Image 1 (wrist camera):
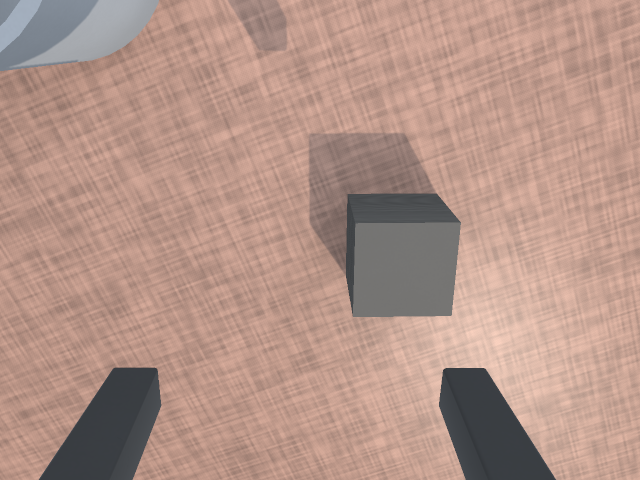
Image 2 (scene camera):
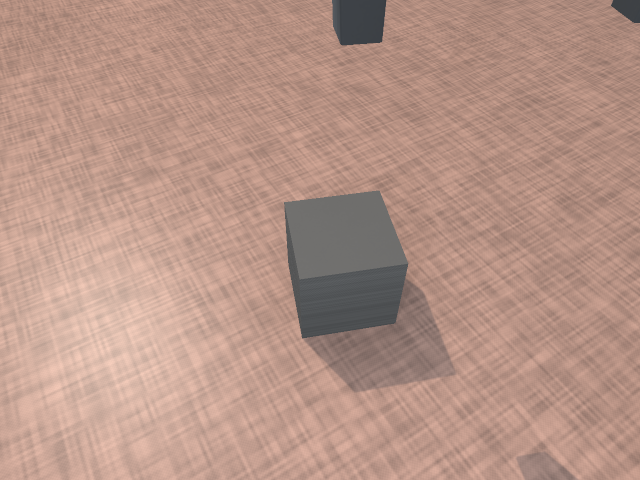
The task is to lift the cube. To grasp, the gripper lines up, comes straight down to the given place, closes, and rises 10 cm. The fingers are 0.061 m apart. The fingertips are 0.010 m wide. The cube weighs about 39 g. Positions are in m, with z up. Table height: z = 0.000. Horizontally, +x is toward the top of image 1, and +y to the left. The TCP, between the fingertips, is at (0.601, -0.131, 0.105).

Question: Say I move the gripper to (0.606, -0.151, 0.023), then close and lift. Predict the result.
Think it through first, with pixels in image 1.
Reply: Open fingertips: (271, 232) and (442, 234)
Their height above the table: 0.023 m
Way in: a finger hits the cube at (453, 232).
Answer: A finger hits the cube on the way in.

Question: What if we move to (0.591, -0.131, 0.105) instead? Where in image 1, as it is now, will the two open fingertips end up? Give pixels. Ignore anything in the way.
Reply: (164, 424) and (437, 424)

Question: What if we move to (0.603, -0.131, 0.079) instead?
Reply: (183, 319) and (418, 320)
